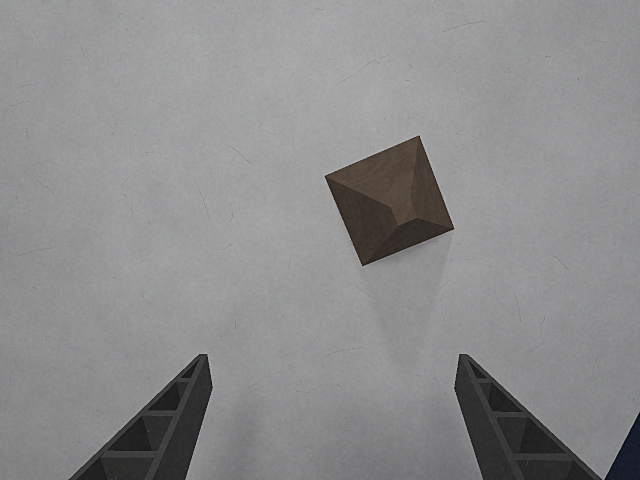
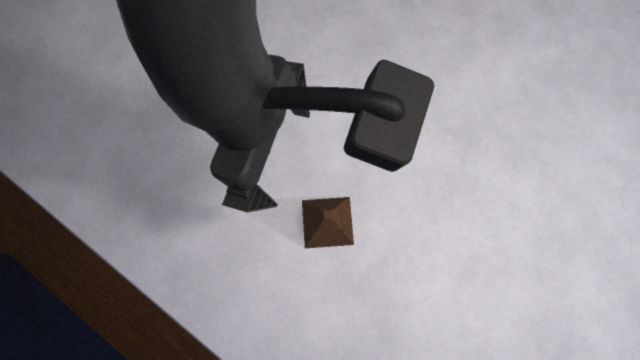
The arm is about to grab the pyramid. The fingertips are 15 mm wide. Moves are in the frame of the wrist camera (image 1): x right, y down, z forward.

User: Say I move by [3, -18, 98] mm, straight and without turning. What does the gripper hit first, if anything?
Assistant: The table

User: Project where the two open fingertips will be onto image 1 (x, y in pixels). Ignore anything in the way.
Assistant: [258, 288] and [406, 287]

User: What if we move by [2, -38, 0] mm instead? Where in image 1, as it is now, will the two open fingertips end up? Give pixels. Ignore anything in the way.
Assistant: [215, 261] and [462, 260]

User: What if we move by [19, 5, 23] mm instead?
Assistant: [272, 365] and [485, 365]

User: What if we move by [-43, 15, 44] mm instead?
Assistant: [140, 374] and [329, 374]

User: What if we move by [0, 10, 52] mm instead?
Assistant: [238, 359] and [420, 359]
